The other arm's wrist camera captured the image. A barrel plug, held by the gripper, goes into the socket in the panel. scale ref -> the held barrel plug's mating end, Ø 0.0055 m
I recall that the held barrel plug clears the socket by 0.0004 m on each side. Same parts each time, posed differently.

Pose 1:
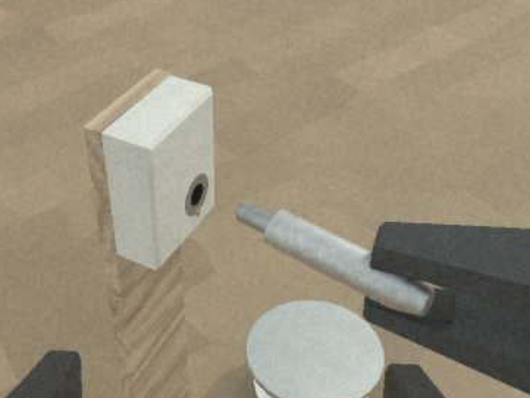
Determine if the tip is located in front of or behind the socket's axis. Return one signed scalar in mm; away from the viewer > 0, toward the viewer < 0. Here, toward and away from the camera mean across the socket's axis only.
3.6

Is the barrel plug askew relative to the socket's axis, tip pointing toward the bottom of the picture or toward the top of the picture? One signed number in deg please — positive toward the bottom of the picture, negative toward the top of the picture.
-6

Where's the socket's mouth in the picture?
(196, 194)

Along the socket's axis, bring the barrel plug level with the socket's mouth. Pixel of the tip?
(202, 196)

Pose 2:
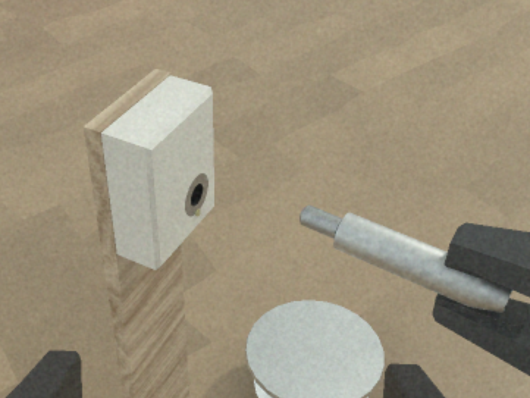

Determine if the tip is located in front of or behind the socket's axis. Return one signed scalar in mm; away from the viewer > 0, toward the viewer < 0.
9.6

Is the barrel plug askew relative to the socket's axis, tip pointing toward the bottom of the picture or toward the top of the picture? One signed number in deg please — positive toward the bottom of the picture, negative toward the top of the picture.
-4

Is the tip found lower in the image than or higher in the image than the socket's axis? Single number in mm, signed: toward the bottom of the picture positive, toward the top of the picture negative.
-4.3

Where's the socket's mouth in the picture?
(196, 194)

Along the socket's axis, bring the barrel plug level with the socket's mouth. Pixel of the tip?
(216, 184)

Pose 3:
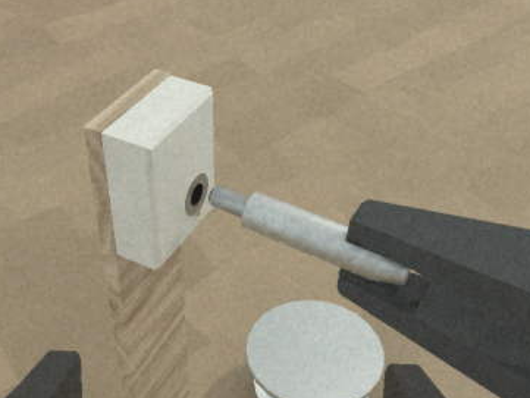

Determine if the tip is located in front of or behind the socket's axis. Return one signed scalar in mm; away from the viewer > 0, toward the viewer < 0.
1.2

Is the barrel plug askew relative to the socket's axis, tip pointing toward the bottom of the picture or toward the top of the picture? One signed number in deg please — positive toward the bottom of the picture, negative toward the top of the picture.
-2

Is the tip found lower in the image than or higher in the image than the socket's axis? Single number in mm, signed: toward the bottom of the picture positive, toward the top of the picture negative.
-1.4

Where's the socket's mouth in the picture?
(196, 194)

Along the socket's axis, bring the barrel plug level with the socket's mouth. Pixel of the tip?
(200, 190)

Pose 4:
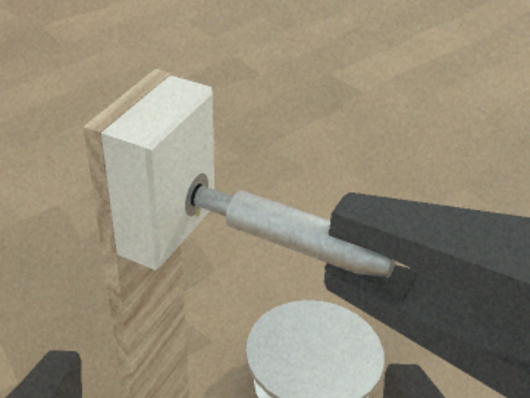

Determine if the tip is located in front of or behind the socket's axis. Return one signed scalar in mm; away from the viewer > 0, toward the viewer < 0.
0.0

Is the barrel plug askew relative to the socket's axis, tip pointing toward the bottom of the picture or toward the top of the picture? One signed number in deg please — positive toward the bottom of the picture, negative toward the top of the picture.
0

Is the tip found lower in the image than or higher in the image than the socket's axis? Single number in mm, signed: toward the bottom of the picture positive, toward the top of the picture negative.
0.0

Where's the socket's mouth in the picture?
(196, 194)

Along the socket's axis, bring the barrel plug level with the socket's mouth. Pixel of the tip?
(196, 194)

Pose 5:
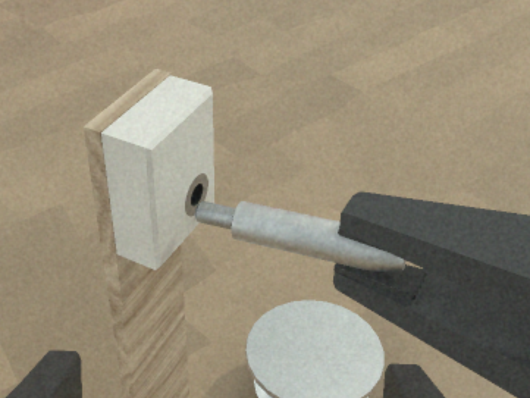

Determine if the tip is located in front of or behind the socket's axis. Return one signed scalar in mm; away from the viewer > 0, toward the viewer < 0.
-1.8

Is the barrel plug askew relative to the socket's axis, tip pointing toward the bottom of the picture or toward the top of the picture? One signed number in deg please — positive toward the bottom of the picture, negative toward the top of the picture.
7

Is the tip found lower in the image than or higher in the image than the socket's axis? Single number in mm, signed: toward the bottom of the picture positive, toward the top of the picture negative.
3.7

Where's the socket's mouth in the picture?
(196, 194)

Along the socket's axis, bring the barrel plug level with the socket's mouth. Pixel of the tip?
(189, 207)

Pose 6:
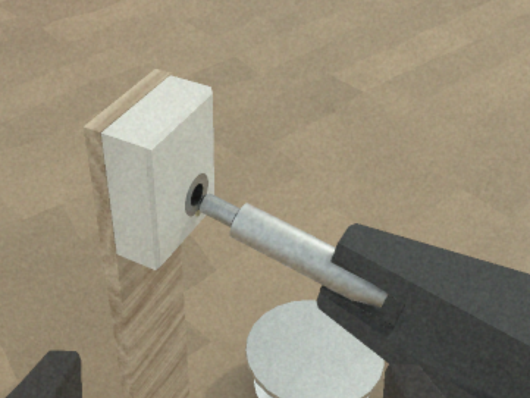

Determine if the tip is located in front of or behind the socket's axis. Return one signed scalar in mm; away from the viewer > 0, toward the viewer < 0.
3.6

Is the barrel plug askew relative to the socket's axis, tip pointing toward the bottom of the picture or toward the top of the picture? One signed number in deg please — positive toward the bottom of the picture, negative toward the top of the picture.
-7

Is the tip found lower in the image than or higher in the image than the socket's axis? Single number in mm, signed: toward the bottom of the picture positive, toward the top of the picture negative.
1.0

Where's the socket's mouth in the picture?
(196, 194)

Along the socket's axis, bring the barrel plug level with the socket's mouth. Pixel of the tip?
(200, 200)

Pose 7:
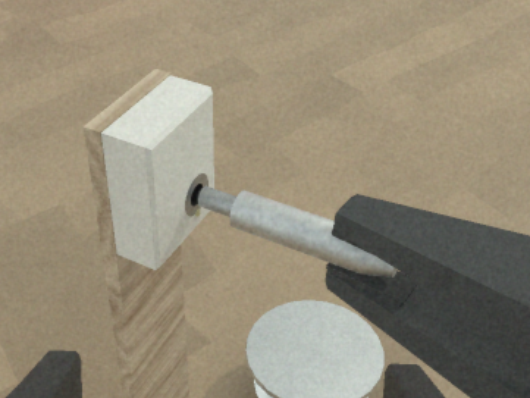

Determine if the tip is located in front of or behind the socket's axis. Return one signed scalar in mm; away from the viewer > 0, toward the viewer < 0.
0.1

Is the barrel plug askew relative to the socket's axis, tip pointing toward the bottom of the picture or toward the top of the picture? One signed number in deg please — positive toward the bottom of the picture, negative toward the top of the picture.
0

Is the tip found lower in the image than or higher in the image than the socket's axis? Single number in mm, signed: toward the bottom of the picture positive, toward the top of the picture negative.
-0.2

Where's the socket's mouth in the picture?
(196, 194)

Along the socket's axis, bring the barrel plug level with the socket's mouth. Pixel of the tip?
(197, 194)

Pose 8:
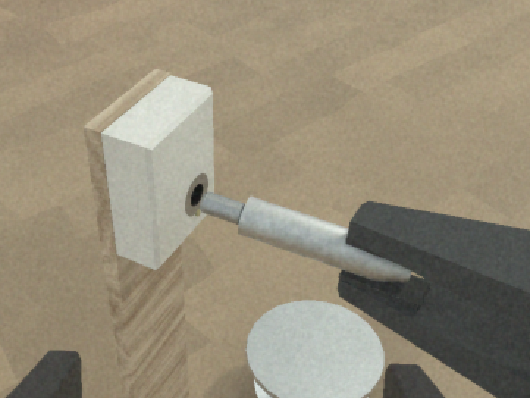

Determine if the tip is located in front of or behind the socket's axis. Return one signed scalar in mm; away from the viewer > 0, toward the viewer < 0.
-6.2

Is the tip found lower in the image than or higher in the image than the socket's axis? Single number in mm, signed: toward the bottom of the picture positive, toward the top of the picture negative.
1.0

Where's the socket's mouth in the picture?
(196, 194)

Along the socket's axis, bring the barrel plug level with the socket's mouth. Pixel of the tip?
(185, 195)
